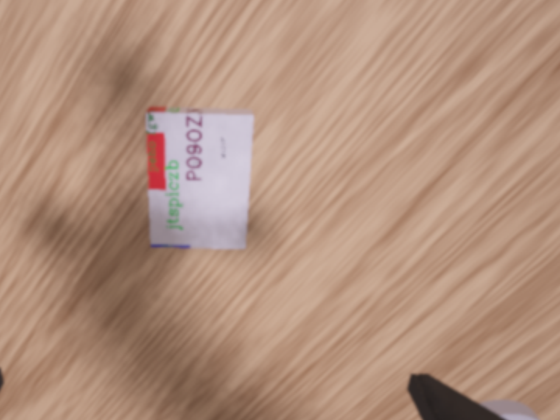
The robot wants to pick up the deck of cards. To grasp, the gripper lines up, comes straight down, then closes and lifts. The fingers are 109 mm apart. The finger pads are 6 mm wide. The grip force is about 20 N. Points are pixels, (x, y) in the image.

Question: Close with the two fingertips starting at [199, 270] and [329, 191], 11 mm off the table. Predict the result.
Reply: A finger catches its edge, and pushes it aside.
